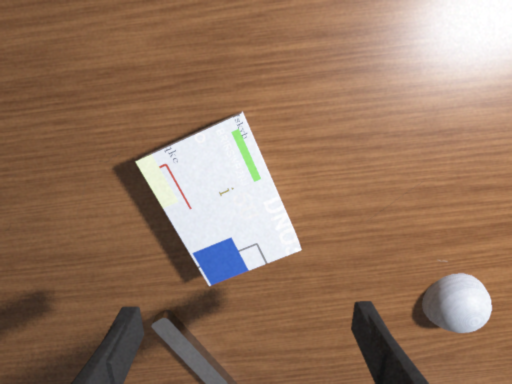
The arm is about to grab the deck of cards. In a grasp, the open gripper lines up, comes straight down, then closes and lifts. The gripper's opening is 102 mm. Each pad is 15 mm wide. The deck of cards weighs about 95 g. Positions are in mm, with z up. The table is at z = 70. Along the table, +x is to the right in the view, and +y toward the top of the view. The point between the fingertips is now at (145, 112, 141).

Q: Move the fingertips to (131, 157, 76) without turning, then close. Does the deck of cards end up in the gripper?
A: Yes
